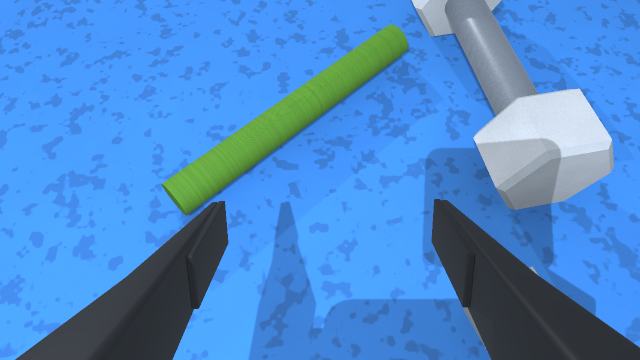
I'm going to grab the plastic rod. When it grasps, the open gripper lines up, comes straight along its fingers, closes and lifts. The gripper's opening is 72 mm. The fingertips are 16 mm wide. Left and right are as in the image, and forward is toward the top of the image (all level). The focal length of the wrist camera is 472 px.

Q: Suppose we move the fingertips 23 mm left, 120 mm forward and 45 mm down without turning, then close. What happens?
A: The fingers miss it, and close on air.

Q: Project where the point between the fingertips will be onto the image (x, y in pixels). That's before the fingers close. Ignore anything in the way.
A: [287, 68]
